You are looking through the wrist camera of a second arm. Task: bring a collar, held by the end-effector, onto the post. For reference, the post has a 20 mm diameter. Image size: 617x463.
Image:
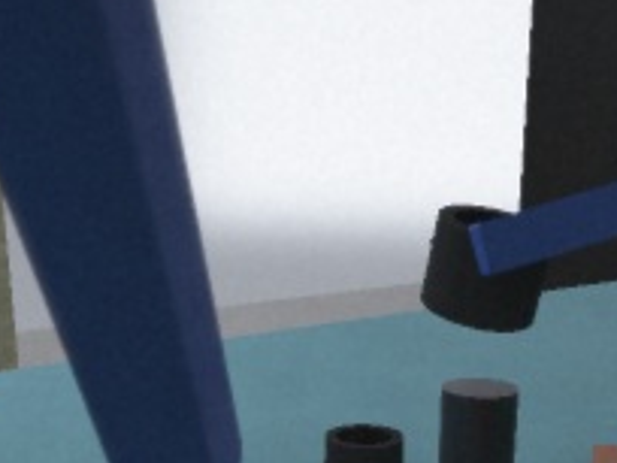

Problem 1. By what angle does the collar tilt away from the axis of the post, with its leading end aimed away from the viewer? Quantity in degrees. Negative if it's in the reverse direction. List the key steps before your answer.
If it were straight, the collar would be seen about 80° from end-on
It's seen about 71° from end-on
Its top leans 80 - 71 = 9° toward the viewer, so its leading end points away from the viewer
Answer: 9
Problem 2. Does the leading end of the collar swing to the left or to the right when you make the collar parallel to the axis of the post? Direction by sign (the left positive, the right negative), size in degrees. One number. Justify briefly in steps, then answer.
Leading end at [476, 309]
10 mm back along its center line: [486, 270]
If it were straight, that would be at [478, 268]
The difference has a component of 7.3 px to the right
At about 4.14 px/mm, that's 7.3 / 4.14 = 1.8 mm
Its top leans asin(1.8 / 10) = 10° that way, so its leading end points to the left
Answer: -10
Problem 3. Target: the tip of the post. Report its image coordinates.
[480, 387]
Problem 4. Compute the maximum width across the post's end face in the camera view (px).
78
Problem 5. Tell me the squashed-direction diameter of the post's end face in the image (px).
19
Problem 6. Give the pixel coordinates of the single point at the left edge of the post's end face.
[441, 385]
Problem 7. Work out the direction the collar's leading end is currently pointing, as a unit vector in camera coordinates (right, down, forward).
[-0.19, 0.86, 0.48]
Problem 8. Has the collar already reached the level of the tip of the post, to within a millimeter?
no
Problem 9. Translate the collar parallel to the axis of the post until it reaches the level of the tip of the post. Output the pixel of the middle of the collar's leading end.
[472, 392]
